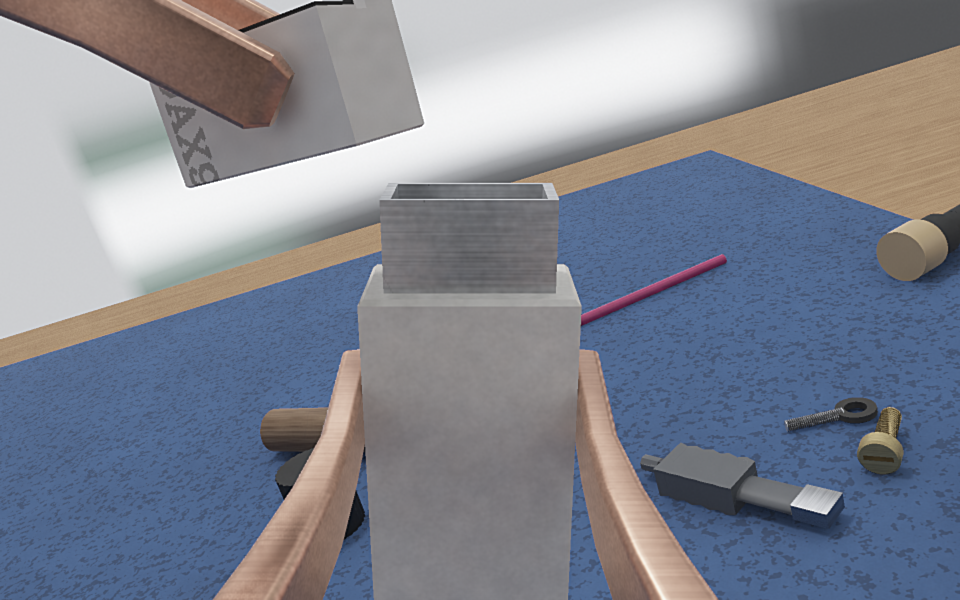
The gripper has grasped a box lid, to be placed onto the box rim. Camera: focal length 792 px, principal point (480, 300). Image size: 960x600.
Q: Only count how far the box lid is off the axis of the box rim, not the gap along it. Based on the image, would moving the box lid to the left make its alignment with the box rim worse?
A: Yes
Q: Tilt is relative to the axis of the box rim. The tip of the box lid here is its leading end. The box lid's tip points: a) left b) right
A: b
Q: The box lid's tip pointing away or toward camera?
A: toward
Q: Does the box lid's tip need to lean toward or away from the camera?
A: It needs to lean away from the camera.
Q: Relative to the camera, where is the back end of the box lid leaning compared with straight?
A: Away from the camera
